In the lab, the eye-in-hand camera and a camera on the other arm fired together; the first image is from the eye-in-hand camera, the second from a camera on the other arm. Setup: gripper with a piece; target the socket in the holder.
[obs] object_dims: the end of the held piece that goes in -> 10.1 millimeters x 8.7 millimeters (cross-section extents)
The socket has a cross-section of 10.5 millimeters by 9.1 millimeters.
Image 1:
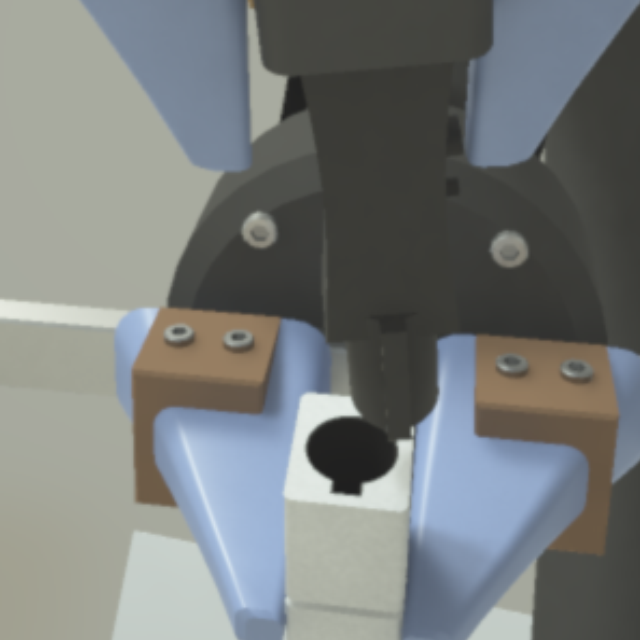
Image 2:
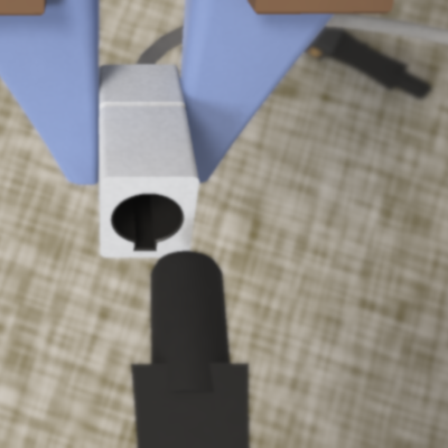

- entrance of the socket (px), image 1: (351, 449)
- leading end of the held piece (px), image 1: (395, 399)
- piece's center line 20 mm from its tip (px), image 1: (386, 258)
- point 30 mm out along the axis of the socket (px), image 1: (355, 209)
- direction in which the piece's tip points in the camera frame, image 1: [0.11, 0.79, 0.61]
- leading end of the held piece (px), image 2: (186, 266)
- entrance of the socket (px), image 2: (147, 219)
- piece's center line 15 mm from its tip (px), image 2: (191, 390)
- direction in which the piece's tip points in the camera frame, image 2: [0.07, -0.74, 0.67]
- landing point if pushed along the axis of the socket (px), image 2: (179, 221)
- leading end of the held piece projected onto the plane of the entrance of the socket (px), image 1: (393, 455)
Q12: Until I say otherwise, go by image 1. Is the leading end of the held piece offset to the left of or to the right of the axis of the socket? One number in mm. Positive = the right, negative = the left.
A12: 4.2
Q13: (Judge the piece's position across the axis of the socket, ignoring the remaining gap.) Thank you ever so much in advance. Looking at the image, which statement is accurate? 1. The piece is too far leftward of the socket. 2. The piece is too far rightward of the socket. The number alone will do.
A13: 2
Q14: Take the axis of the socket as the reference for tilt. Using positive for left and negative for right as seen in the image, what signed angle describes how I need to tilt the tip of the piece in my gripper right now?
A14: 4°
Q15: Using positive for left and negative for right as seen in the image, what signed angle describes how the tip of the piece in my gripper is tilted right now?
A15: -4°
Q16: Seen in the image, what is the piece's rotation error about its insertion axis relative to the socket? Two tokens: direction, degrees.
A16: anticlockwise 9
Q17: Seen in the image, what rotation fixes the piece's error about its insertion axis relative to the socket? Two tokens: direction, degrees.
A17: clockwise 9
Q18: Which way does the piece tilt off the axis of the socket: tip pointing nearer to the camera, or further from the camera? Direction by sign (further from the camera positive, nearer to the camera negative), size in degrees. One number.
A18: 9
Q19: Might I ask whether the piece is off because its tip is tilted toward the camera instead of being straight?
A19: No
